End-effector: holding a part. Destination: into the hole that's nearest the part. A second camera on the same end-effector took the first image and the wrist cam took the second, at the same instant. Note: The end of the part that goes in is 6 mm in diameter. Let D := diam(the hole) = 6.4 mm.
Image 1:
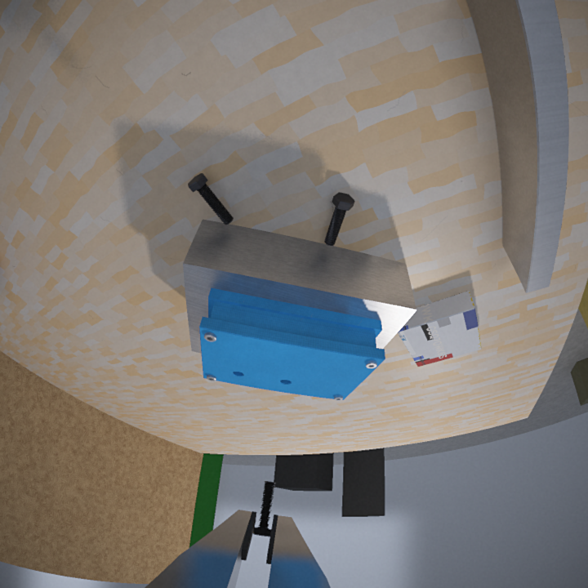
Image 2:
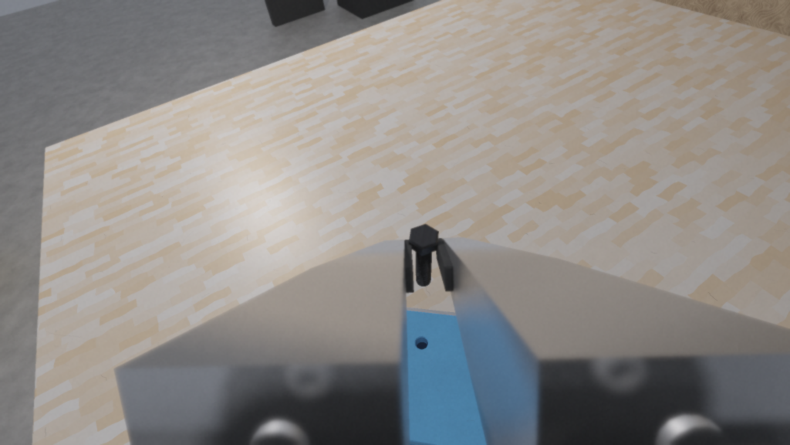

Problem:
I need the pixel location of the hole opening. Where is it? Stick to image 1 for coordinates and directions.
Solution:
(285, 382)

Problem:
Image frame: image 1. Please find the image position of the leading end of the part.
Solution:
(269, 482)

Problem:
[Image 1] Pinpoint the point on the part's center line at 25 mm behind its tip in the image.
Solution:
(263, 527)

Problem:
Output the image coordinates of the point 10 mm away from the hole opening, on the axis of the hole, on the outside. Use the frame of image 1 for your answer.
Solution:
(284, 397)

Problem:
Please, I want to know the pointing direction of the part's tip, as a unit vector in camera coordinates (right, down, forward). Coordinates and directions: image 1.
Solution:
[0.11, -0.73, 0.67]

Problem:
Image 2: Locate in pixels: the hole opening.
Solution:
(421, 343)

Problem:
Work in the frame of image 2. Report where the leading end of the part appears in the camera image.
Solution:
(423, 280)

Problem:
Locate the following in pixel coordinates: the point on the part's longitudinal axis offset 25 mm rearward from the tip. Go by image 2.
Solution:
(423, 243)

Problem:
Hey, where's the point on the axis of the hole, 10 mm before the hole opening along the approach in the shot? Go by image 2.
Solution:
(420, 334)

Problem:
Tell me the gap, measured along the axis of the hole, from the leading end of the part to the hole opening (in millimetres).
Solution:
59.1 mm

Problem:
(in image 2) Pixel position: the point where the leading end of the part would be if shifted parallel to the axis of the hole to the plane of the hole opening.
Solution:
(428, 343)

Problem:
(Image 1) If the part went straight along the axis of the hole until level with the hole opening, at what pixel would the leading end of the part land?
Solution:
(280, 381)

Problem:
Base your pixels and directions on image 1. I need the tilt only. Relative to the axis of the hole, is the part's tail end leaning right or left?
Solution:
left

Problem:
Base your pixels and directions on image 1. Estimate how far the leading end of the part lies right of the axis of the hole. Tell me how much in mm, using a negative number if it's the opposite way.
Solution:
-3.2

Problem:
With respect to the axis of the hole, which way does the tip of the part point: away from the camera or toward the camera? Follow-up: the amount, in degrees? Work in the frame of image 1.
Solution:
away, 2.6 degrees

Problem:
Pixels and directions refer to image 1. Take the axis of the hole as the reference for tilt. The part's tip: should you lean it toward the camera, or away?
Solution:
toward
